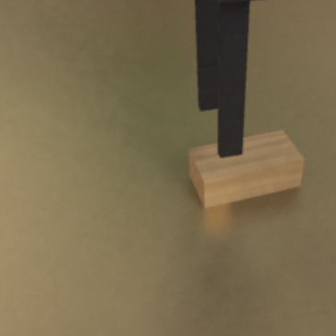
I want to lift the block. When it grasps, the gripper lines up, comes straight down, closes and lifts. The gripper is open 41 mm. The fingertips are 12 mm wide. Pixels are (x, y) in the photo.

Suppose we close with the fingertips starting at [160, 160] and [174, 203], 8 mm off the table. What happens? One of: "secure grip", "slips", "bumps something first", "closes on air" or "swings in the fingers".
closes on air
